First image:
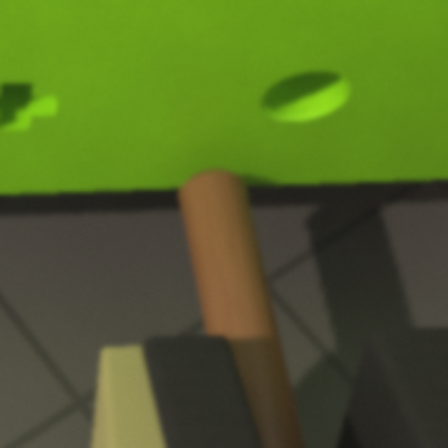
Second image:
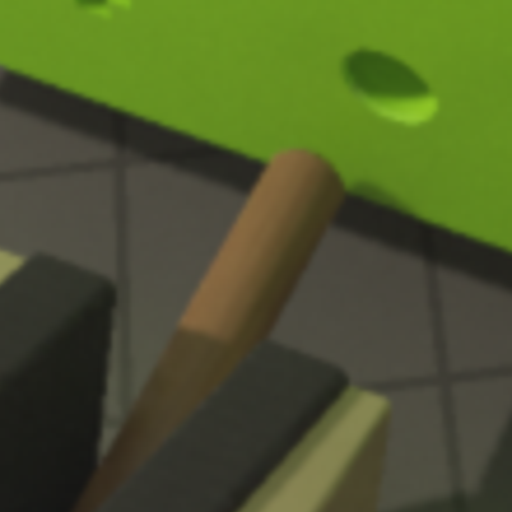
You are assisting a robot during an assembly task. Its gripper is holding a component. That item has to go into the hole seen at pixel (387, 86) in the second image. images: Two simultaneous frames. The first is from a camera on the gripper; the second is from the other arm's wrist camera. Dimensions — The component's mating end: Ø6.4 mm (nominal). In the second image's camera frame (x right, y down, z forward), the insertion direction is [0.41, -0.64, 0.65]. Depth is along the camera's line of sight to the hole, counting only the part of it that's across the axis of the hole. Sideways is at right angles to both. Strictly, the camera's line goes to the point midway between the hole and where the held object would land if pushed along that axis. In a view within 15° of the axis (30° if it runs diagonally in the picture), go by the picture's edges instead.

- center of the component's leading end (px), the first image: (209, 180)
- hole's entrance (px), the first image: (304, 97)
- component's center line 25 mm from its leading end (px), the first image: (261, 421)
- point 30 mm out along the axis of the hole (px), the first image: (369, 410)
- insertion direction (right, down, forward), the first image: [-0.03, -0.89, 0.45]
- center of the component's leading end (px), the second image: (313, 168)
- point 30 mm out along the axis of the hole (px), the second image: (190, 409)
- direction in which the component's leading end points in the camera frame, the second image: [0.36, -0.65, 0.67]
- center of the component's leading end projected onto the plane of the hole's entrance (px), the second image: (323, 152)
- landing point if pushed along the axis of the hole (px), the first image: (207, 166)
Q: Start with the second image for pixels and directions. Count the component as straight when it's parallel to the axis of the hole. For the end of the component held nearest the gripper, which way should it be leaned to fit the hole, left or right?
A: left
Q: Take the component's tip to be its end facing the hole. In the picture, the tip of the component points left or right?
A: left
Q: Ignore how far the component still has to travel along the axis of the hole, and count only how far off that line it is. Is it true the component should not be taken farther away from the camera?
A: Yes
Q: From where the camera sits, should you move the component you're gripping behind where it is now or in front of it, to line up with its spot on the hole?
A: In front
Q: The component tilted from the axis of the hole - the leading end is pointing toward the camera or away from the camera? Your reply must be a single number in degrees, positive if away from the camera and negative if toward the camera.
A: +1
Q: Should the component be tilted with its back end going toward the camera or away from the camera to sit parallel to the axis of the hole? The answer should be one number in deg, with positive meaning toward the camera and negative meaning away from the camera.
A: -1
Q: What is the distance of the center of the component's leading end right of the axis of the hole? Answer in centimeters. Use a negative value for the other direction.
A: -0.16
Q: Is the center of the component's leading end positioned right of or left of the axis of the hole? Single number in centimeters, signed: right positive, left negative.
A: -0.16
